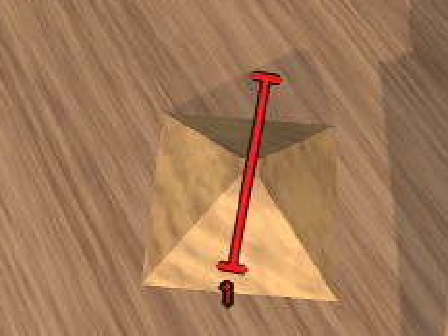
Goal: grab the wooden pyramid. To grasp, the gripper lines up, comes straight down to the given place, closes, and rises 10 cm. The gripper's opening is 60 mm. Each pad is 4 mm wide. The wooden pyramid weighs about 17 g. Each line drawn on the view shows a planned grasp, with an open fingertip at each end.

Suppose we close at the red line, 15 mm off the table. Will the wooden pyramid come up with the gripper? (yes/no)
no
